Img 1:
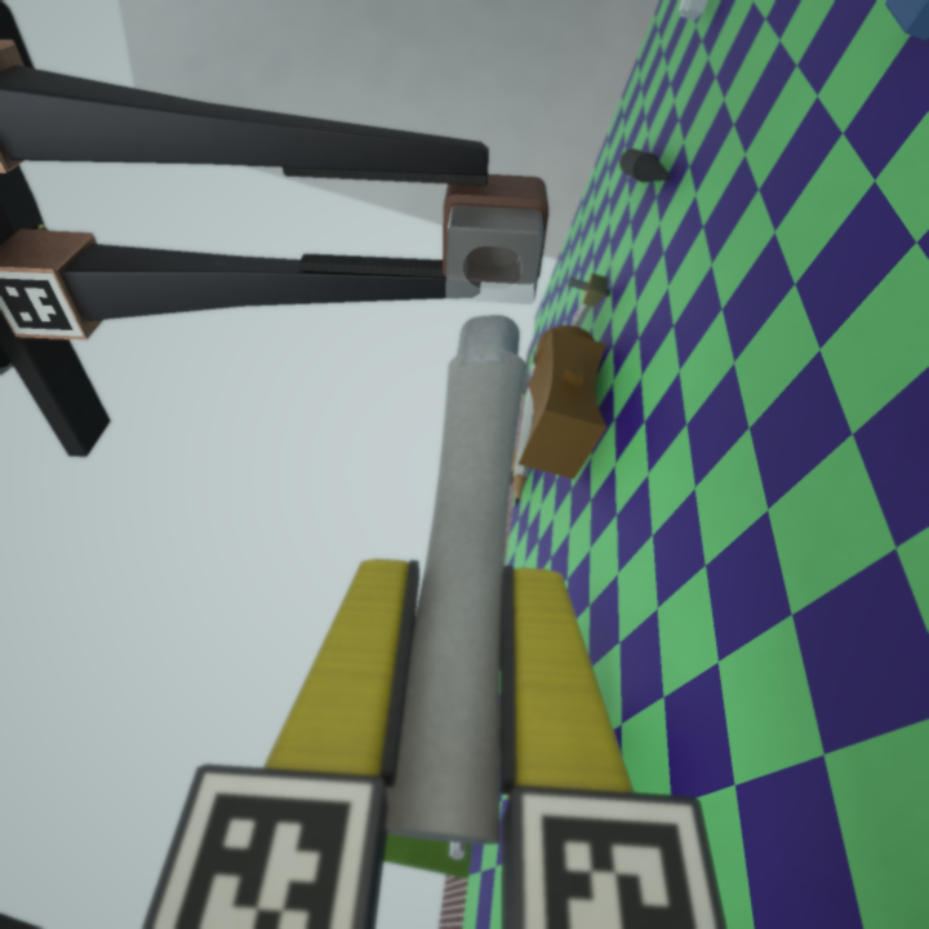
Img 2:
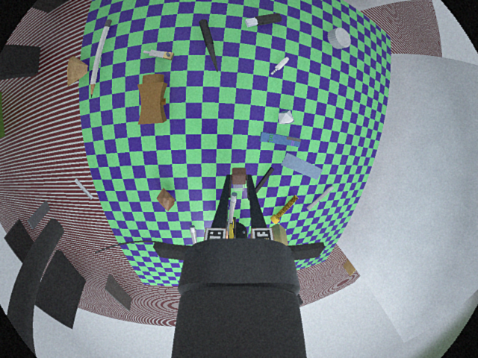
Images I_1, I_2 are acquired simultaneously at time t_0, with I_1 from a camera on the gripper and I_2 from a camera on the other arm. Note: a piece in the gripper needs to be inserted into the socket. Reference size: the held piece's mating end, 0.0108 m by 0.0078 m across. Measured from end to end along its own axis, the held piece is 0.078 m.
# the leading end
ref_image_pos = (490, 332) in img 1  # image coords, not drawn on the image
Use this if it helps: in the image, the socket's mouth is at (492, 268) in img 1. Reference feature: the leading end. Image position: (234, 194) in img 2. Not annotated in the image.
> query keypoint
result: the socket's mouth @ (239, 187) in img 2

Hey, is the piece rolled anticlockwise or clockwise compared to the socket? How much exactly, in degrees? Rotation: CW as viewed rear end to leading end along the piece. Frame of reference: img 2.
Anticlockwise, 11°
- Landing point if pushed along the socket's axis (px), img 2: (234, 187)
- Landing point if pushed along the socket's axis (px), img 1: (491, 299)

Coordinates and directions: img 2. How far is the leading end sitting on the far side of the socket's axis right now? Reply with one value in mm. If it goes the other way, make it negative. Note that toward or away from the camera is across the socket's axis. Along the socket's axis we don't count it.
0

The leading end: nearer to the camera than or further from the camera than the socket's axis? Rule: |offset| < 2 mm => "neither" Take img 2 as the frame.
neither
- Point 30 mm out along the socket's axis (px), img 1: (489, 362)
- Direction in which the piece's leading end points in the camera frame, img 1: [0.10, -0.80, 0.59]

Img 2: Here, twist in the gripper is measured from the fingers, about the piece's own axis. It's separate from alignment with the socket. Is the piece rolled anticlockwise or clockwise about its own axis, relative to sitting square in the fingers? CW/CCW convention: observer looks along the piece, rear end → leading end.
Anticlockwise
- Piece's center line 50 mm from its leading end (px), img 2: (230, 220)
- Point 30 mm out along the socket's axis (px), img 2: (239, 204)
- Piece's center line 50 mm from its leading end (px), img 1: (461, 585)

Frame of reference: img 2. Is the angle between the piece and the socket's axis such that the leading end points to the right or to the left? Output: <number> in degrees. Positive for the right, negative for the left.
8

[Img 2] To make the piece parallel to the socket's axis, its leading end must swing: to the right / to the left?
Left

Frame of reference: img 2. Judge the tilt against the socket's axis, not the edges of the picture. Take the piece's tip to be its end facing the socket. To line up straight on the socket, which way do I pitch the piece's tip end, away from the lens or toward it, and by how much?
Toward the lens, 3°

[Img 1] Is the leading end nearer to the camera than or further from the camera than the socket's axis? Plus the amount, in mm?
Further, 6 mm

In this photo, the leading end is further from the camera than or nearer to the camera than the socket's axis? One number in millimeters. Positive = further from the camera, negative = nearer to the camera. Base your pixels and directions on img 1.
6
